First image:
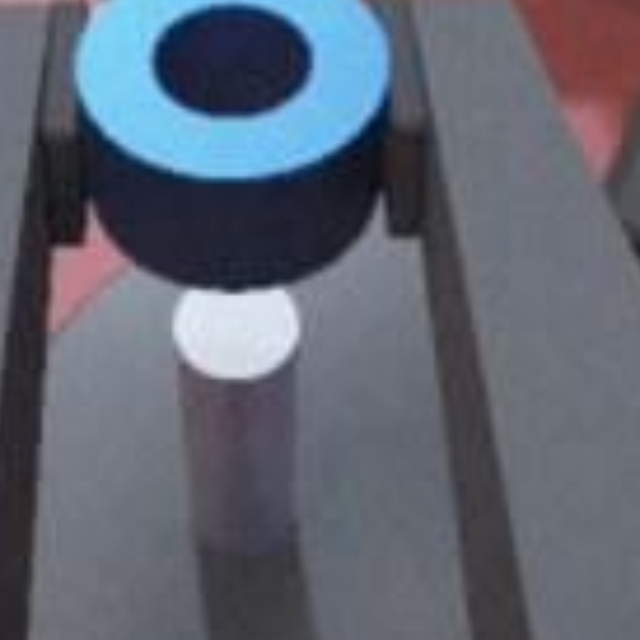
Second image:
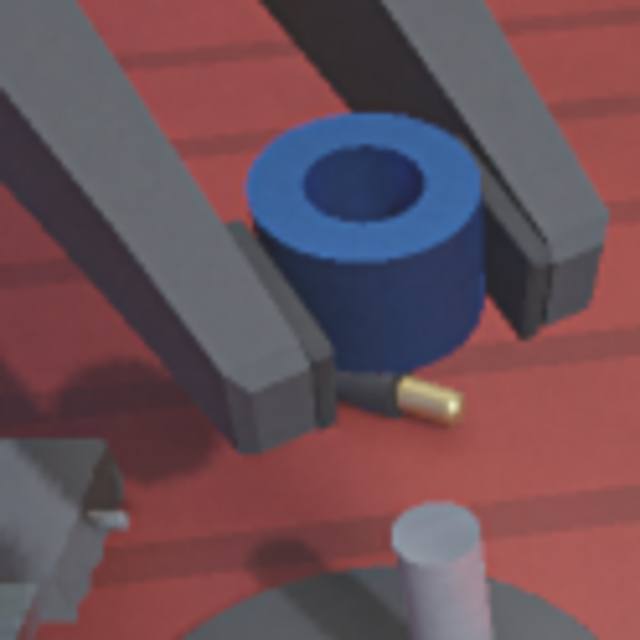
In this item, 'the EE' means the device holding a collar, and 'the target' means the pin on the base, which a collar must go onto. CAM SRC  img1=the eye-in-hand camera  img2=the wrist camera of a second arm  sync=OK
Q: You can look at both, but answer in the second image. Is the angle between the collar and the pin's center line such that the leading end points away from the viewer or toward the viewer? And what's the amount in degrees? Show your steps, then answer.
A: If it were straight, the collar would be seen about 57° from end-on
It's seen about 51° from end-on
Its tail end leans 57 - 51 = 6° toward the viewer, so its leading end points away from the viewer
Answer: away, 6 degrees
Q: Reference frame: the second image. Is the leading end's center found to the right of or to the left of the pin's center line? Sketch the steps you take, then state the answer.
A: Leading end at (379, 302), pin at (435, 533)
Gap along the axis ≈ 25.2 mm
Pushed straight on, it lands at (417, 515)
Its miss has a component of 15.2 px to the left
Scale that way ≈ 9.38 px/mm
Offset = 15.2 / 9.38 = 1.6 mm
Answer: left
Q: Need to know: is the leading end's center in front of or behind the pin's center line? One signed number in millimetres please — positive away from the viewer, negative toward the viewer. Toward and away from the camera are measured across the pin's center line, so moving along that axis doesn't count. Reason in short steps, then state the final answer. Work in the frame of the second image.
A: The second image: leading end at (379, 302), pin at (435, 533)
The first image: leading end at (234, 181), pin at (236, 325)
Let g be the gap along the axis, d the offset away from the second image's camera, and s the offset to the right in the second image
s ≈ -1.6 mm
In the second image it looks 20.4 mm out along the axis: 0.73 g + 0.69 d + 0.01 s = 20.4
In the first image it looks 9.3 mm out along the axis: 0.49 g - 0.79 d + 0.36 s = 9.3
Solving: g = 25.1 mm, d = 3.1 mm
Answer: 3.1
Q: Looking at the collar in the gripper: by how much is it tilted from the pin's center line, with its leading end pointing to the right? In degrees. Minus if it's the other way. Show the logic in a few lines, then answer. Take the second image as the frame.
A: Leading end at (379, 302)
10 mm back along its center line: (366, 198)
If it were straight, that would be at (359, 192)
The difference has a component of 5.3 px to the right
At about 12.3 px/mm, that's 5.3 / 12.3 = 0.4 mm
Its tail end leans asin(0.4 / 10) = 2° that way, so its leading end points to the left
Answer: -2
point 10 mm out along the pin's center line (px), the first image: (234, 257)
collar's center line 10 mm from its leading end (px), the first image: (232, 75)
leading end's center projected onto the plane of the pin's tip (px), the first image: (239, 365)
